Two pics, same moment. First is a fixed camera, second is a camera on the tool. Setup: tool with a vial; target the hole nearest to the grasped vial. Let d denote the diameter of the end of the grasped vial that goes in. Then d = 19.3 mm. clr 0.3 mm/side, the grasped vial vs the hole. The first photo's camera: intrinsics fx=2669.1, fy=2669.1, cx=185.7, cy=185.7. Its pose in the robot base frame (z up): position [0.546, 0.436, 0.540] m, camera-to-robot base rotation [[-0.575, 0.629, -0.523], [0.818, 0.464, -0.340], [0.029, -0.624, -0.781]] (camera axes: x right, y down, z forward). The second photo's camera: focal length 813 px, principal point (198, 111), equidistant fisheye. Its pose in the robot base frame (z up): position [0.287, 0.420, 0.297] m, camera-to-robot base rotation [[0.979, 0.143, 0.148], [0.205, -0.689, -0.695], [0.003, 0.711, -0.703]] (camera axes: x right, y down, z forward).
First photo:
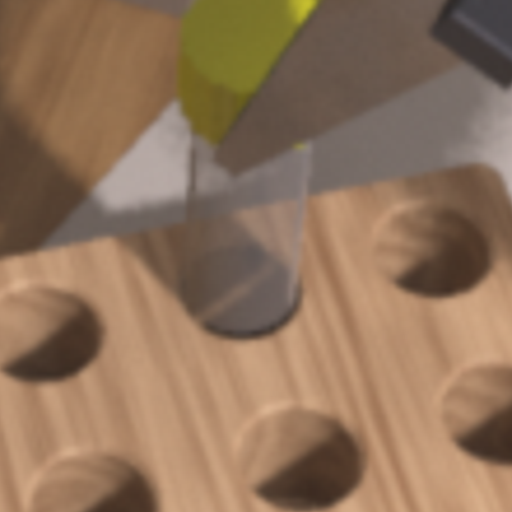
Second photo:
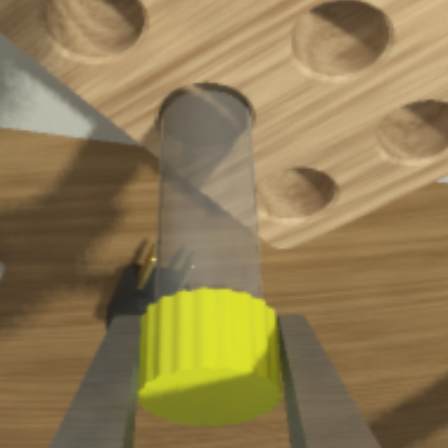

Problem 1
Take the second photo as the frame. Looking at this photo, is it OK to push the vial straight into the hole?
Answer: Yes. It's lined up and straight, so guide it straight in.
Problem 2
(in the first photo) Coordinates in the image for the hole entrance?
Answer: (239, 288)
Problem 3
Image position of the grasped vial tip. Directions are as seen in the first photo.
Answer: (239, 289)
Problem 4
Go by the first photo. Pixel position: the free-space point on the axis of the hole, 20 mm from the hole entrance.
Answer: (244, 216)
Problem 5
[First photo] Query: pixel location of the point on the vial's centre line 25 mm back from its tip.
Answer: (246, 198)
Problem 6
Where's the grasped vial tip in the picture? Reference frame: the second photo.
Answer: (206, 119)
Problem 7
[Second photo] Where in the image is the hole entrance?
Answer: (204, 119)
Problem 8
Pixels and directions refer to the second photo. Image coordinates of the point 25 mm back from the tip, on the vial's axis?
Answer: (207, 211)
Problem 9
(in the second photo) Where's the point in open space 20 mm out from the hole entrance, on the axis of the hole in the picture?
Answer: (205, 191)
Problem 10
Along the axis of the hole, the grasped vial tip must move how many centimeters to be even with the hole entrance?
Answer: 0.02 cm
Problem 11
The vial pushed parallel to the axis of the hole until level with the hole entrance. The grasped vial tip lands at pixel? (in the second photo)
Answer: (206, 119)
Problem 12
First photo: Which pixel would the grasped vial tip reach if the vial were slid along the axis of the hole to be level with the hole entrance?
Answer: (238, 290)
